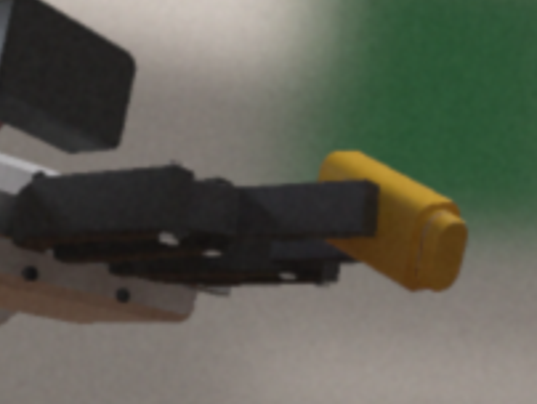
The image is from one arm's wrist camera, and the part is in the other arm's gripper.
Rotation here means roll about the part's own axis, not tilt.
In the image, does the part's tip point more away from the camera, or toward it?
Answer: Toward
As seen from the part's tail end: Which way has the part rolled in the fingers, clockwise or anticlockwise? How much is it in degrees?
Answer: Clockwise, 20°
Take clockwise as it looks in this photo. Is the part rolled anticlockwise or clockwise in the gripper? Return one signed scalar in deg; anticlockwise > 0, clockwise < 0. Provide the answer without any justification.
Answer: 20
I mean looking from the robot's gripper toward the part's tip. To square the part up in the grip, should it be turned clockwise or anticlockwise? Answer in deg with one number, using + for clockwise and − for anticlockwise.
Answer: -20
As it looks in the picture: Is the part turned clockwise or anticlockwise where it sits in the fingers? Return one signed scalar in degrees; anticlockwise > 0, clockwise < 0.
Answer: 20
